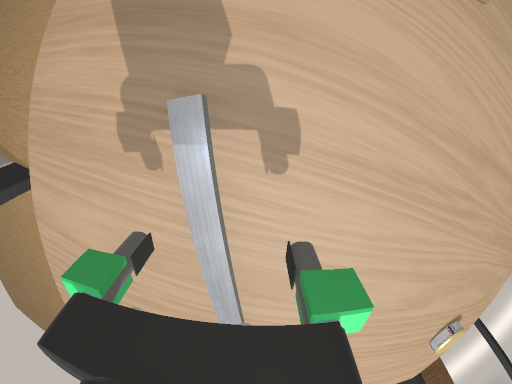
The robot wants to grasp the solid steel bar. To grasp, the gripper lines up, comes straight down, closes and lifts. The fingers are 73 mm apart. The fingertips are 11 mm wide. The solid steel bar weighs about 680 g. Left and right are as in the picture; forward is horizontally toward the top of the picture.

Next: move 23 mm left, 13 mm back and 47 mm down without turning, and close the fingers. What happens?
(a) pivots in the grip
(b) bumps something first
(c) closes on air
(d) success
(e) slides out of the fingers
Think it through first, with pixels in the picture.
Open fingertips: (155, 220) and (246, 226)
Their height above the table: 4 mm
Way in: clear.
The fingers overlap it by 9 mm from their tips.
Width at the pads: 24 mm
Once gripped, the pads press on it about 10° from head-on.
Weight: about 680 g
Center of mass: (219, 275), 48 mm horizontally from the middle of where it's gripped
That's more twist than the pads can resist.
Answer: a
